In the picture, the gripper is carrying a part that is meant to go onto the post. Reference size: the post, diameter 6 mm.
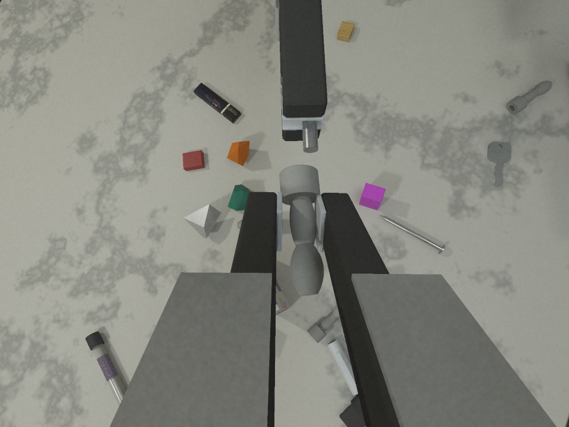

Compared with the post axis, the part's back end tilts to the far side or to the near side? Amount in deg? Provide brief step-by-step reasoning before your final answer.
If it were straight, the part would be seen about 70° from end-on
It's seen about 66° from end-on
Its back end leans 70 - 66 = 4° to the near side, so its leading end points to the far side
=> 4° to the near side

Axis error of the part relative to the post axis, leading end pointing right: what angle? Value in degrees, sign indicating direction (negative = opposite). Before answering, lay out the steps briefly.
Leading end at x=298, y=172
30 mm back along its center line: x=304, y=244
If it were straight, that would be at x=301, y=246
The difference has a component of 3.6 px right
At about 2.6 px/mm, that's 3.6 / 2.6 = 1.4 mm
Its back end leans asin(1.4 / 30) = 3° that way, so its leading end points left
=> -3

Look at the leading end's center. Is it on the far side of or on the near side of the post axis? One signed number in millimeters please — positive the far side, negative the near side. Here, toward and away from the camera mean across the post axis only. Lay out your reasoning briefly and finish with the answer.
Leading end at x=298, y=172, post at x=310, y=150
Gap along the axis ≈ 7.4 mm
Pushed straight on, it lands at x=297, y=155
Its miss has a component of 5.1 px to the far side
Scale that way ≈ 0.96 px/mm
Offset = 5.1 / 0.96 = 5.3 mm
=> 5.3
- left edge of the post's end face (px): x=303, y=150
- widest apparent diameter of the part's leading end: 39 px
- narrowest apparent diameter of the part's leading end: 16 px
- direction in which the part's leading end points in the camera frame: [-0.07, -0.95, 0.30]
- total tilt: 5°
